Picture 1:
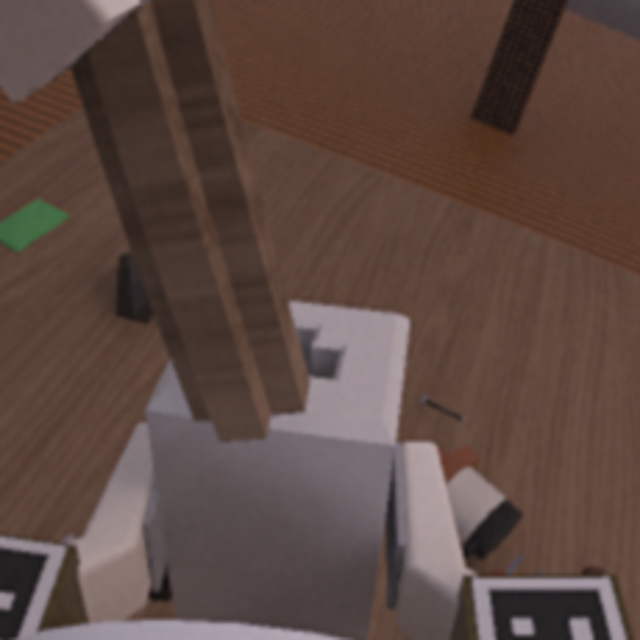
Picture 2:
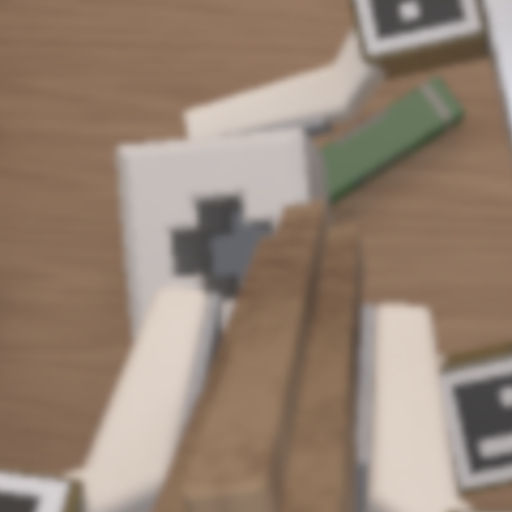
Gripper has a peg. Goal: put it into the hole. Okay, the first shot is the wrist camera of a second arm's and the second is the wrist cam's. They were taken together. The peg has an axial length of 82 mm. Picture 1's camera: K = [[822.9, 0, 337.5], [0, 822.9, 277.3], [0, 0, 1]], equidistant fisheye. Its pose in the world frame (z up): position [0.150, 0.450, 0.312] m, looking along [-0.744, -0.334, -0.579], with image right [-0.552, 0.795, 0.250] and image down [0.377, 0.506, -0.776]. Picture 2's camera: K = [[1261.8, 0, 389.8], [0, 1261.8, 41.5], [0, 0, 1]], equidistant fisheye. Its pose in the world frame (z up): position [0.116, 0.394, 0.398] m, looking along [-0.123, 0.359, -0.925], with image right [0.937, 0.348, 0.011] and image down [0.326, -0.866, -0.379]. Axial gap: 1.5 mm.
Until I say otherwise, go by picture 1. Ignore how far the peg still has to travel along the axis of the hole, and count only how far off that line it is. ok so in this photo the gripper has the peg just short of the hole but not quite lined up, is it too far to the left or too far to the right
too far to the left

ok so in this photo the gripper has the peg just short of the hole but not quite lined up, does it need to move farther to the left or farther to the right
farther to the right

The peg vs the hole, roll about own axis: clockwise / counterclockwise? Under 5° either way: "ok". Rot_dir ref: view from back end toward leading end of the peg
ok

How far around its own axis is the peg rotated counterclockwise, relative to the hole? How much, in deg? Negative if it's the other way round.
3

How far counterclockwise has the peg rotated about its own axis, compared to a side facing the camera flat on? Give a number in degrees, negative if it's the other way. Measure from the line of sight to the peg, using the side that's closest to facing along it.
-21

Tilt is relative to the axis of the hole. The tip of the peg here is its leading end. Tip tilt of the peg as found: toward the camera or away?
As found, the tip is tilted 3° toward the camera.

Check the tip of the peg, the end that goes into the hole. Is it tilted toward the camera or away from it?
Toward the camera

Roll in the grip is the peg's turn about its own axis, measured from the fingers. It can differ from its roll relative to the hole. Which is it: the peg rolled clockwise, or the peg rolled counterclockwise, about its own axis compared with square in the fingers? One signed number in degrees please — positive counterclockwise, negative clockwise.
13

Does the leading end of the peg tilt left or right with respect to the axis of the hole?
Right

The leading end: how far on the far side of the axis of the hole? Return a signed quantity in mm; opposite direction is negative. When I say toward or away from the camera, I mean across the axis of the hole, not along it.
-11

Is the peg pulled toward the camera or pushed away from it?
pulled
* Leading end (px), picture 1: (253,405)
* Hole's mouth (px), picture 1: (282,353)
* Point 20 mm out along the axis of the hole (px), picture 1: (285,196)
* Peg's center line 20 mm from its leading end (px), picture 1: (199,234)
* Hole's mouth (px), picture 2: (222,249)
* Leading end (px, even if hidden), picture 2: (312,249)
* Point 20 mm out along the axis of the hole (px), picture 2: (194,247)
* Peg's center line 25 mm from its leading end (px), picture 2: (300,307)
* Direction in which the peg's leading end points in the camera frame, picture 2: [-0.01, -0.07, 1.00]
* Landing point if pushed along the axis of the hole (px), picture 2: (313,249)
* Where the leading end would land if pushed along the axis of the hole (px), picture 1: (253,416)
